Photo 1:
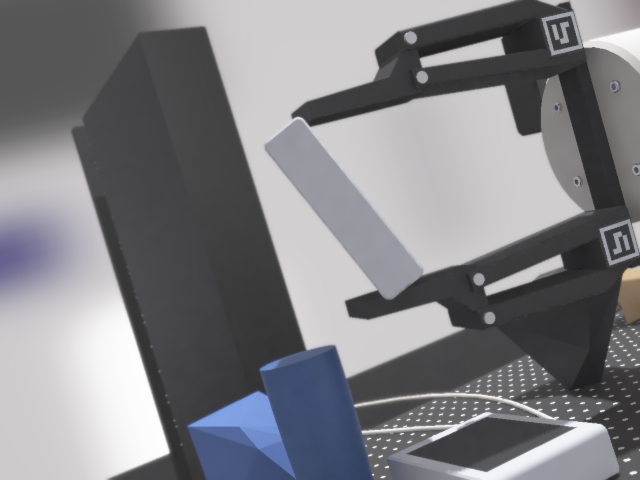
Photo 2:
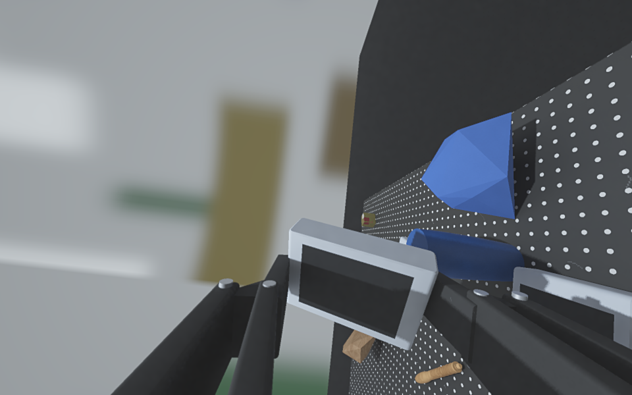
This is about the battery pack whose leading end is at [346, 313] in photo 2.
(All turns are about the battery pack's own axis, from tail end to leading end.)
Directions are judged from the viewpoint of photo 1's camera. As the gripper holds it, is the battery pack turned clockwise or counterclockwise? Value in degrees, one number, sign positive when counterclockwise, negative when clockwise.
23
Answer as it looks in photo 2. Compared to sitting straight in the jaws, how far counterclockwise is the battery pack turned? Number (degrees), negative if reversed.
-23
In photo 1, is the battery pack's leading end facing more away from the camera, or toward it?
toward
